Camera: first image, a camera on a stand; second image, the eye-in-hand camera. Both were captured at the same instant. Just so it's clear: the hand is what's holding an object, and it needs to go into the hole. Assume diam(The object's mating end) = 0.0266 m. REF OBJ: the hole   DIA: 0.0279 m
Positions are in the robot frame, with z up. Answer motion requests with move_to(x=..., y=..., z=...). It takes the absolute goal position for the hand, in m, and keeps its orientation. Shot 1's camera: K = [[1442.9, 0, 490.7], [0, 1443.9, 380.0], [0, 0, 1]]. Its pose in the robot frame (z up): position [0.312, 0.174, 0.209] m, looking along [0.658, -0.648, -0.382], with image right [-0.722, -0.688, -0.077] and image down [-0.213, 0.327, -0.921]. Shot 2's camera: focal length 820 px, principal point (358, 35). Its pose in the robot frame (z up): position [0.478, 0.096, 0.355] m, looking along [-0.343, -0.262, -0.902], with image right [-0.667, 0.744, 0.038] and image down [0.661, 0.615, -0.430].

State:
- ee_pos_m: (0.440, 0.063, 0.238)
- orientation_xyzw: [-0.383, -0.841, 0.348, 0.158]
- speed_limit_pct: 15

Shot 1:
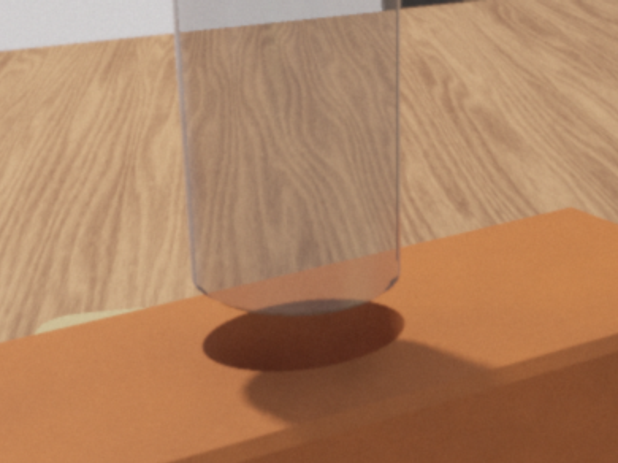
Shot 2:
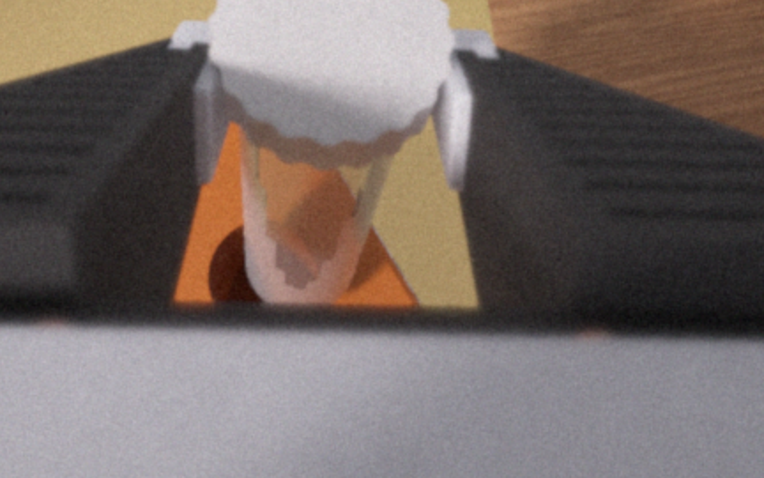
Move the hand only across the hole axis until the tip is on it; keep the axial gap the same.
move_to(x=0.448, y=0.057, z=0.238)
